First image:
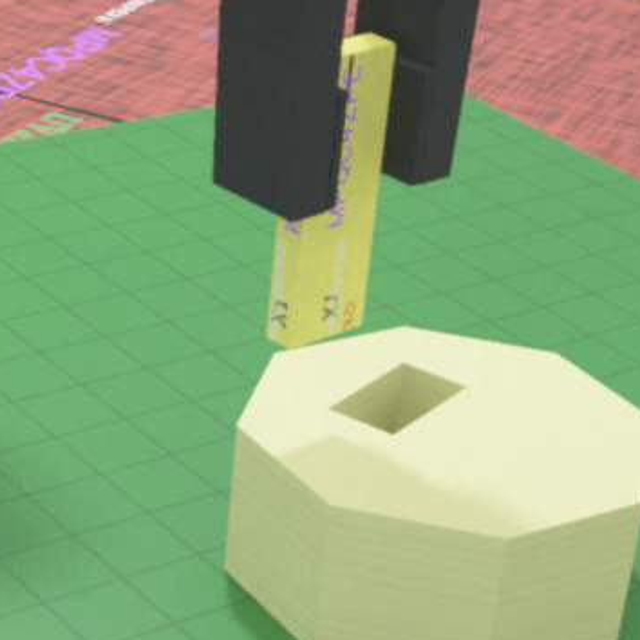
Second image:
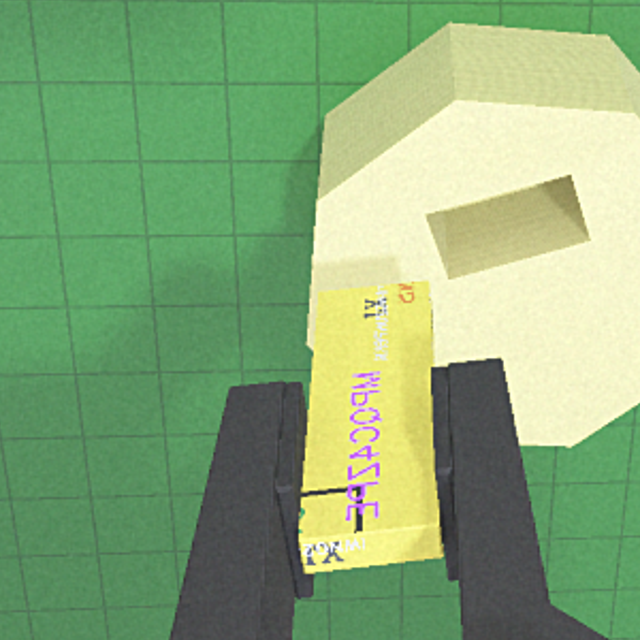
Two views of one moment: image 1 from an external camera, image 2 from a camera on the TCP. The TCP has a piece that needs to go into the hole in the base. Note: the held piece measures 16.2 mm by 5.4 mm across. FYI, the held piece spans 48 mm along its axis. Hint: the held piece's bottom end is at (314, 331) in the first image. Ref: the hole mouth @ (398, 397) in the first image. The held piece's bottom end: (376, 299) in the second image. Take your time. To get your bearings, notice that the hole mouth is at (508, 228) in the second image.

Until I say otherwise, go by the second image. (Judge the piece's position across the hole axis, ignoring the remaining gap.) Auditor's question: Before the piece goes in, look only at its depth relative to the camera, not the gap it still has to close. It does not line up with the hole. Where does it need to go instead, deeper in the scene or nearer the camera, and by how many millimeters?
Deeper in the scene, 0.8 mm

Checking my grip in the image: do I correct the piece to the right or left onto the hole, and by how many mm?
Right, 21.0 mm

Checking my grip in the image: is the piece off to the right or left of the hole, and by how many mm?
Left, 21.0 mm

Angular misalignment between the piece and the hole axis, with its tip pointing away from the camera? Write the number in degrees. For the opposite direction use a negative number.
0

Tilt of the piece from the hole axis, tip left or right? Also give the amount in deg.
0°

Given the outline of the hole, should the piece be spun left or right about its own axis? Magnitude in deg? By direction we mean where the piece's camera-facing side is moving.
Left, 12°

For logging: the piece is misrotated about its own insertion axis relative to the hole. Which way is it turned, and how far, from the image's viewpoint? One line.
clockwise 12 degrees
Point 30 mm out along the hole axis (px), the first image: (419, 236)
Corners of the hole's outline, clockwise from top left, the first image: (326, 408), (403, 362), (468, 387), (393, 435)
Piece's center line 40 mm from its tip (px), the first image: (339, 96)
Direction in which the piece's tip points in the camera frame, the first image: [-0.09, 0.86, 0.51]
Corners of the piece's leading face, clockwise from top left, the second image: (318, 290), (429, 279), (432, 308), (323, 320)
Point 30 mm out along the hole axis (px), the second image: (525, 346)
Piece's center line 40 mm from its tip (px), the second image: (372, 500)
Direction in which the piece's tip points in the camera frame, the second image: [-0.09, -0.45, 0.89]
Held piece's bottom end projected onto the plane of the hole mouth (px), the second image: (377, 233)
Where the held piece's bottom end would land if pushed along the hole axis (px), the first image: (304, 427)

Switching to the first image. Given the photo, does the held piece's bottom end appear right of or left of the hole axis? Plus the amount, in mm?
Left, 15.2 mm

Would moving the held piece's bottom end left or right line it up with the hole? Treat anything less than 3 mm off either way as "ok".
Right
